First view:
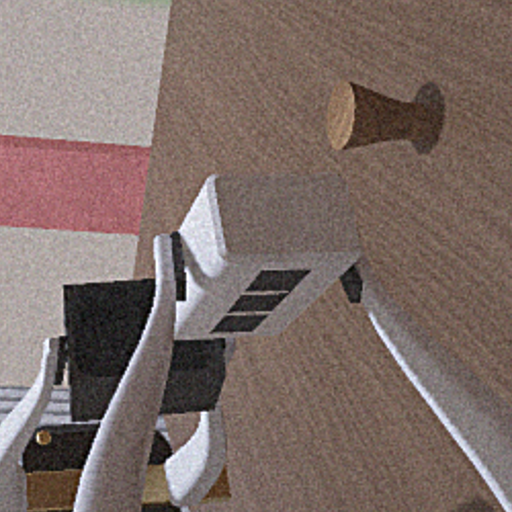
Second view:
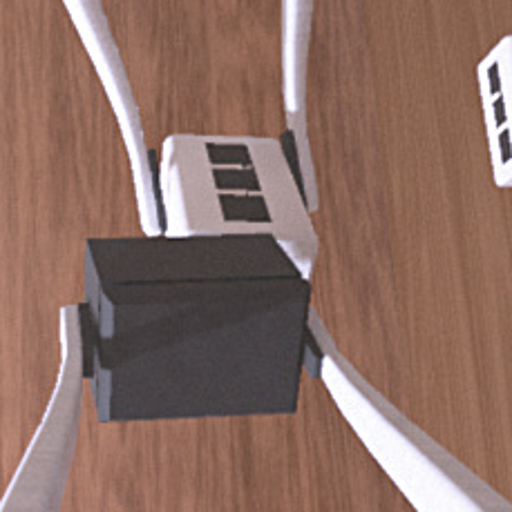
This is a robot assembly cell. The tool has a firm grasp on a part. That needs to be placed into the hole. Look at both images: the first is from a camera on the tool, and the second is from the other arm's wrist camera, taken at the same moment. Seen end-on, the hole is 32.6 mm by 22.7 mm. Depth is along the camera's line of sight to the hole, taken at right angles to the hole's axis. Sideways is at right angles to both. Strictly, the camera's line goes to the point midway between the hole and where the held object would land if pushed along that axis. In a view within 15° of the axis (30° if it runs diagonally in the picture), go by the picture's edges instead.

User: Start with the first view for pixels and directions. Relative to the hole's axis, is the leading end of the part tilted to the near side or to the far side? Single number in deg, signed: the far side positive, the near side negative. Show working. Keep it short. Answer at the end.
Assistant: Leading end at [218, 300]
30 mm back along its center line: [259, 248]
If it were straight, that would be at [237, 229]
The difference has a component of 12.5 px to the near side
At about 4.21 px/mm, that's 12.5 / 4.21 = 3.0 mm
Its back end leans asin(3.0 / 30) = 6° that way, so its leading end points to the far side
So: +6

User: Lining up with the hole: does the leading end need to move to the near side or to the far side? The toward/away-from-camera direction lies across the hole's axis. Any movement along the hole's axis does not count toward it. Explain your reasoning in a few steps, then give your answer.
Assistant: The first view: leading end at [218, 300], hole at [142, 327]
The second view: leading end at [245, 271], hole at [175, 295]
Let g be the gap along the axis, d the offset away from the first view's camera, and s the offset to the right in the first view
s ≈ 15.9 mm
In the first view it looks 8.3 mm out along the axis: 0.45 g + 0.89 d - 0.08 s = 8.3
In the second view it looks -1.5 mm out along the axis: 0.51 g - 0.86 d - 0.1 s = -1.5
Solving: g = 9.9 mm, d = 5.8 mm
So: Near side

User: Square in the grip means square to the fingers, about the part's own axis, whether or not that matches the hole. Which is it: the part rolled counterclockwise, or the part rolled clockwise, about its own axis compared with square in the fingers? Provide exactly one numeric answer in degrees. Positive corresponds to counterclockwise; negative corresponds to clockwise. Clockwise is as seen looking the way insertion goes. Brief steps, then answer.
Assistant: Across its leading end, its midline runs from [163, 303] to [271, 298]
Square in the fingers, that would run from [163, 297] to [272, 304]
So it's rolled about 6° counterclockwise
So: +6

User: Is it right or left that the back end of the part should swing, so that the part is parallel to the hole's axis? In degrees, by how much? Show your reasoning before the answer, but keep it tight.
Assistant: Leading end at [218, 300]
30 mm back along its center line: [259, 248]
If it were straight, that would be at [237, 229]
The difference has a component of 24.8 px right
At about 5.09 px/mm, that's 24.8 / 5.09 = 4.9 mm
Its back end leans asin(4.9 / 30) = 9° that way, so its leading end points left
So: Left, 9°

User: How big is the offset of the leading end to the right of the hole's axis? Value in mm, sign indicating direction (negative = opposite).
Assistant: +15.9

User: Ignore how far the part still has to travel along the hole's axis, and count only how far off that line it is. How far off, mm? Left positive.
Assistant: -15.9 mm
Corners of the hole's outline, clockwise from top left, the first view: [69, 289], [203, 280], [219, 367], [76, 379]
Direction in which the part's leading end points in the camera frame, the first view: [-0.17, 0.50, 0.85]
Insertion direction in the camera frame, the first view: [-0.03, 0.61, 0.79]
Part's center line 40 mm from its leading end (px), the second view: [221, 178]
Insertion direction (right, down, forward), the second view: [0.08, 0.38, -0.92]
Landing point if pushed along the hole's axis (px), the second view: [260, 294]
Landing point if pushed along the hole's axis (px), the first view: [213, 320]

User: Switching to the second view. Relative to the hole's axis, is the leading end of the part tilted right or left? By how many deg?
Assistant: Left, 10°
